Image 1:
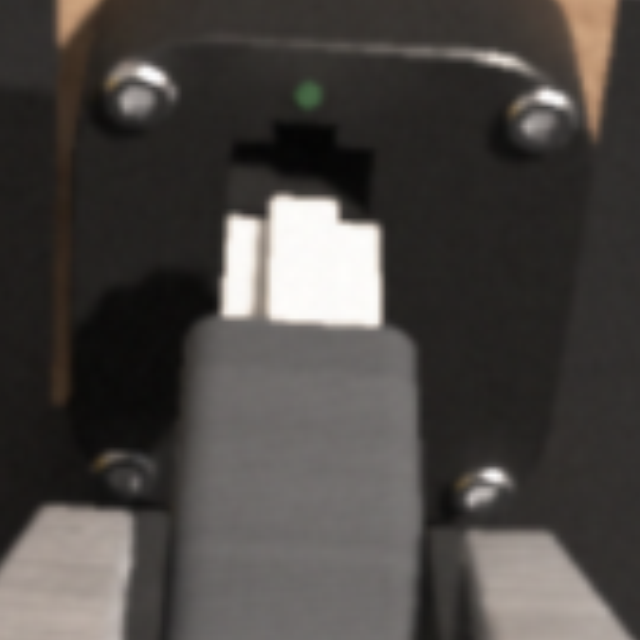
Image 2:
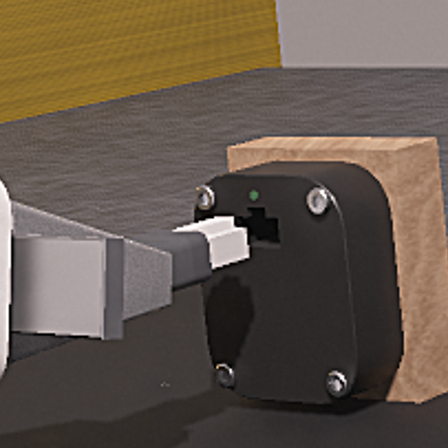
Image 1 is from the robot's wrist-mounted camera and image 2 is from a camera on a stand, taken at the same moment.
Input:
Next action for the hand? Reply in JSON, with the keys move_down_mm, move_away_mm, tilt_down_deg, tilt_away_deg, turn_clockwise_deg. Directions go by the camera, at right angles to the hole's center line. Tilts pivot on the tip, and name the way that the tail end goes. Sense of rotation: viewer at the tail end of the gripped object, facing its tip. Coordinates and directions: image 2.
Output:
{"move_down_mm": 0.0, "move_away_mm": 0.1, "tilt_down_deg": 0, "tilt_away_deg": 0, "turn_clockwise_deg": 0}
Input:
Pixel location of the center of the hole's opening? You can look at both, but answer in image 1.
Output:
(300, 178)
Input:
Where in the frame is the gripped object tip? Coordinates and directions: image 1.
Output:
(300, 254)
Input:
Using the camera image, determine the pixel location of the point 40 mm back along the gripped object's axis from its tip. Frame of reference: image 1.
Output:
(292, 615)
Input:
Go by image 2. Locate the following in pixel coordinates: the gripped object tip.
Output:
(228, 241)
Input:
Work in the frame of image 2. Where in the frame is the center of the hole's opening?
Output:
(258, 232)
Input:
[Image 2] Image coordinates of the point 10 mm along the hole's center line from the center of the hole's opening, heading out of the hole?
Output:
(229, 241)
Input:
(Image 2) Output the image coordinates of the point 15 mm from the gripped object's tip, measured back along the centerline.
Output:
(183, 255)
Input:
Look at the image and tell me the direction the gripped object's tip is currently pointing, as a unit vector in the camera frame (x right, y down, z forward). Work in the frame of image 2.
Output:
[0.56, -0.18, 0.81]
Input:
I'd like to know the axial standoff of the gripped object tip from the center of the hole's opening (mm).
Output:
10.5 mm
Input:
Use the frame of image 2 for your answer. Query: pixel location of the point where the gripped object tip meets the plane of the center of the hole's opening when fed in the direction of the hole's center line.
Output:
(258, 232)
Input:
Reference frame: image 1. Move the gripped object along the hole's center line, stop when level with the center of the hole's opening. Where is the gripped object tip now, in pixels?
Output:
(301, 178)
